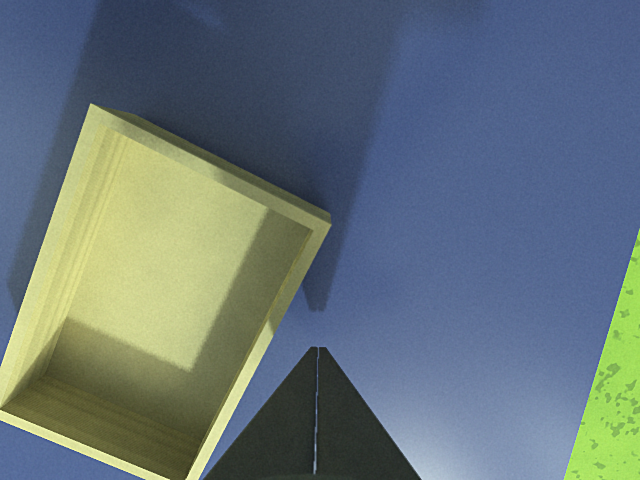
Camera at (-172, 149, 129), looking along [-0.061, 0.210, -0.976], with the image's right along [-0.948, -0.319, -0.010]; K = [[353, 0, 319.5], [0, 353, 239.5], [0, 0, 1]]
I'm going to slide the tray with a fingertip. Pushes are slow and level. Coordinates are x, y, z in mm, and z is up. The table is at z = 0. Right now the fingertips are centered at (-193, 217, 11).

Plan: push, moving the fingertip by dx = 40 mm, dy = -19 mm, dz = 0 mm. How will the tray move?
It slides, and turns counterclockwise by about 20° (seen from above).

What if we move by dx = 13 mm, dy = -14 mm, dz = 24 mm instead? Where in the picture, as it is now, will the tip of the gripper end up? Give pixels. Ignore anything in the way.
(290, 347)

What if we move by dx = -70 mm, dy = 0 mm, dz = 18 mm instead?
(515, 447)
